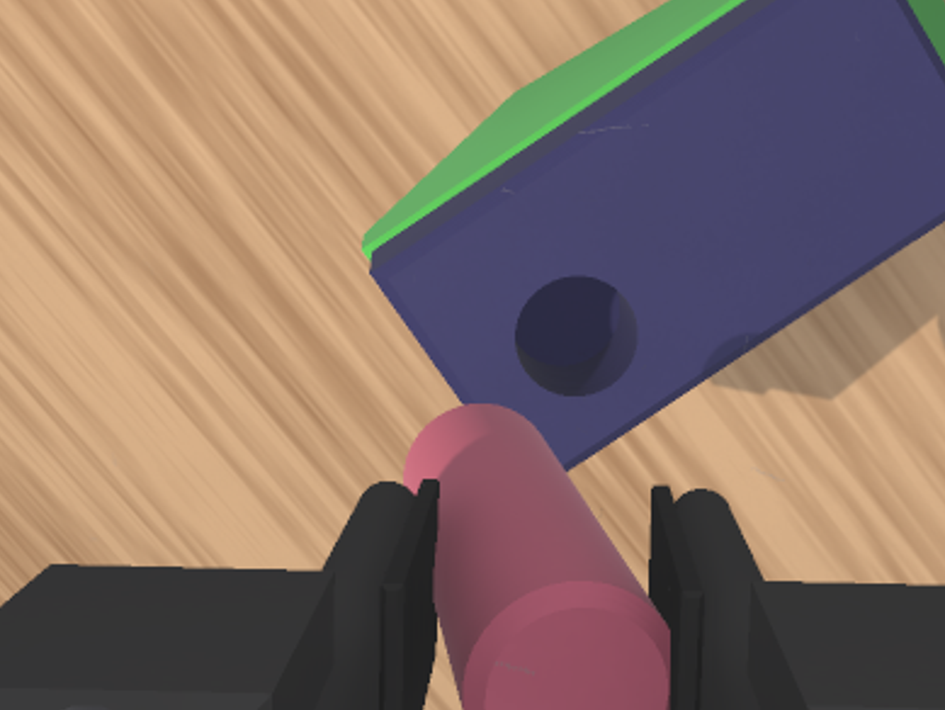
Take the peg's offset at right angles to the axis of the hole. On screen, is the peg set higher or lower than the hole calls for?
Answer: lower
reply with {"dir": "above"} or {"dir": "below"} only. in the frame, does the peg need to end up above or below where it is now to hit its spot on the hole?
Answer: {"dir": "above"}
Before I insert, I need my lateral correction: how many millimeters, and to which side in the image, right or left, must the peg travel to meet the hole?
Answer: 15 mm, right
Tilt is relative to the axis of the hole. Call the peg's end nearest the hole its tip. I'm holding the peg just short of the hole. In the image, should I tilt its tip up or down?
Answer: Up
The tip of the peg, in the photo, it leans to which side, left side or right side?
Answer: left
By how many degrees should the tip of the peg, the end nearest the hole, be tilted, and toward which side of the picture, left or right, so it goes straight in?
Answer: 4° to the right
